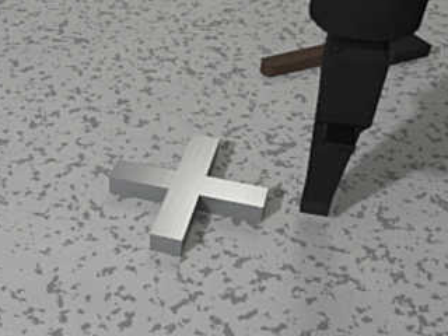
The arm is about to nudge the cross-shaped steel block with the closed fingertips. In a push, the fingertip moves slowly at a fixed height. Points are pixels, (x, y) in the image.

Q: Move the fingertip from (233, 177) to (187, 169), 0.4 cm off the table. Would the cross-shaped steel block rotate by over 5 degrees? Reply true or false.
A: true
